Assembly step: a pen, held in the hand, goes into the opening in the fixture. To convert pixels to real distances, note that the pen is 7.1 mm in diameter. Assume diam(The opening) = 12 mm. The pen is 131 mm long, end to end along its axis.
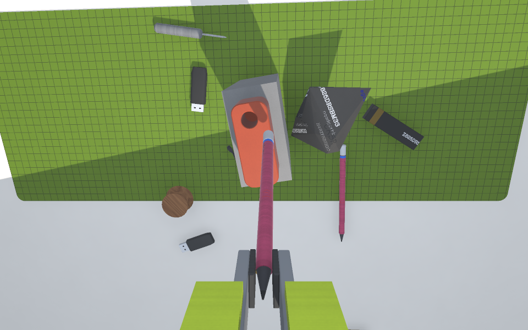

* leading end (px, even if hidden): (268, 134)
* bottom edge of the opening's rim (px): (249, 128)
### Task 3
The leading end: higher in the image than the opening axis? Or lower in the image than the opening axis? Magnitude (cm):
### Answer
0.79 cm lower
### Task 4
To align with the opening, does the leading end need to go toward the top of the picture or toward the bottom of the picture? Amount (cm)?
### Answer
0.79 cm up
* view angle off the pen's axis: 28°
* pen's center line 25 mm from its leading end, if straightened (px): (266, 142)
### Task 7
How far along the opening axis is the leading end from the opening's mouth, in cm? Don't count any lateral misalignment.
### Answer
Can't tell exactly when looking along the axis: about 0.00 to 2.20 cm. A side view would settle it.
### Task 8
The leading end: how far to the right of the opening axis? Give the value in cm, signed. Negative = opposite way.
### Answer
1.43
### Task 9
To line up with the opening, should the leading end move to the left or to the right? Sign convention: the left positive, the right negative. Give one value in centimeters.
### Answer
1.43
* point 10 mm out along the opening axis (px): (247, 122)
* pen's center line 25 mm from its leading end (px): (267, 152)
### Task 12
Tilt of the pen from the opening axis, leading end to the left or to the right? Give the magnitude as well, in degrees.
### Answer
1° left
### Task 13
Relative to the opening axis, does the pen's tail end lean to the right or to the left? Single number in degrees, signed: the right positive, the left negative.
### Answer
1
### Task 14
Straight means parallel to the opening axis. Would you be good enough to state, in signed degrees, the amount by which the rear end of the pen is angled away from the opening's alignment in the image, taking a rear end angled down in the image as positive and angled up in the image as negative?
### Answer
+15°
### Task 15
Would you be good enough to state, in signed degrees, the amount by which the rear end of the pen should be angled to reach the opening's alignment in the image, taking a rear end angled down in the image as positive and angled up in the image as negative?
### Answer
-15°
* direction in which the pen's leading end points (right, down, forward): [0.03, -0.55, 0.83]
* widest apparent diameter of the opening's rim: 17 px
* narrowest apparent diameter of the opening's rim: 16 px
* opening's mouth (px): (249, 120)
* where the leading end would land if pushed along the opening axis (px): (268, 131)
